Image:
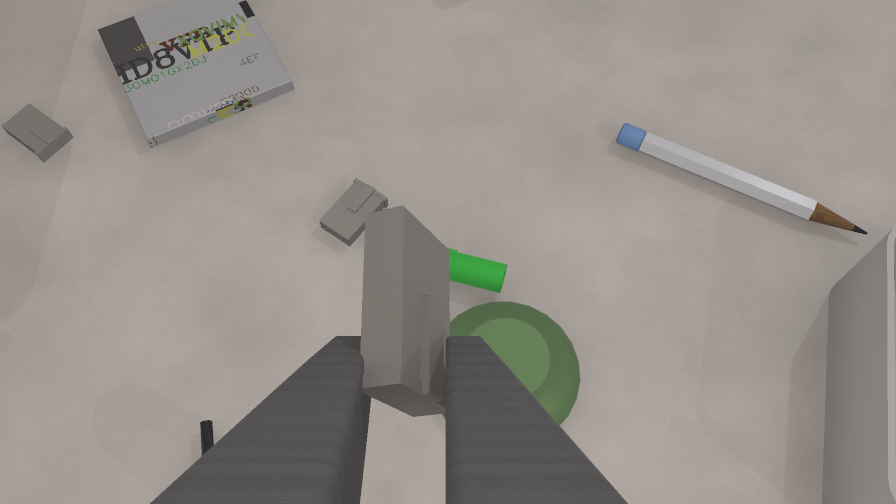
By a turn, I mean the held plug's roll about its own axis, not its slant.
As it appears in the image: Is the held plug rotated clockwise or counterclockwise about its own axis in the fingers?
counterclockwise
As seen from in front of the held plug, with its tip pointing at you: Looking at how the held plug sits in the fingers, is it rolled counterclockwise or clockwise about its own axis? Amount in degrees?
23.4 degrees clockwise
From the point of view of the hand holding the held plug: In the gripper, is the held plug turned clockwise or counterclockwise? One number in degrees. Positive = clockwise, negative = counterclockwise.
-23.4
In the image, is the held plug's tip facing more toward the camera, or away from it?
away
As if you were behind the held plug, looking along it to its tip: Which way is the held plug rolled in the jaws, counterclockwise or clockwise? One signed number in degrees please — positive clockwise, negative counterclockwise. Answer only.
-23.4
